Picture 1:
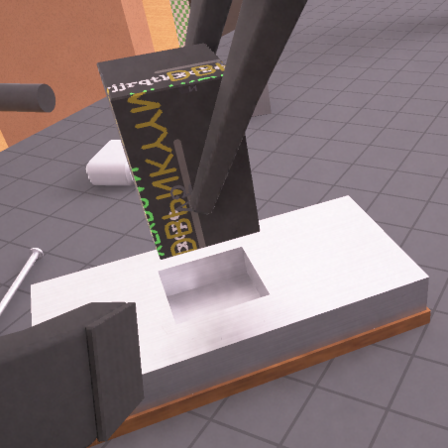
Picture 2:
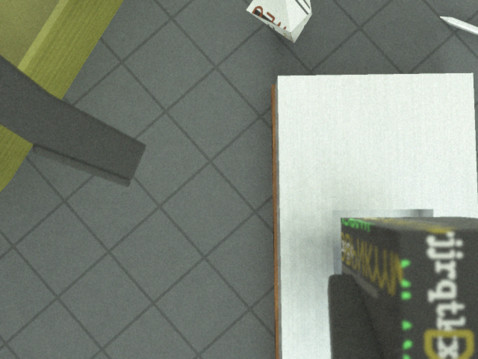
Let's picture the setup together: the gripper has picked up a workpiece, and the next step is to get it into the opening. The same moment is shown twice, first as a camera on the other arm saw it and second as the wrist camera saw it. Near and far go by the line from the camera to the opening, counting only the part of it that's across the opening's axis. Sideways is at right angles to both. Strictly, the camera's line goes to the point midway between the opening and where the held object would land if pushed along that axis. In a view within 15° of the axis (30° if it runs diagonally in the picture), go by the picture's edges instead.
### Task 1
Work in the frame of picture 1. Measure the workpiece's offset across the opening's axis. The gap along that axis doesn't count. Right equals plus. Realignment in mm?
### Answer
-1 mm

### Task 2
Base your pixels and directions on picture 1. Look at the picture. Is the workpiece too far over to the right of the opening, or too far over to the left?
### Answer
right

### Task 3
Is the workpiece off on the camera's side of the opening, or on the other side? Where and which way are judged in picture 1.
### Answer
the camera's side
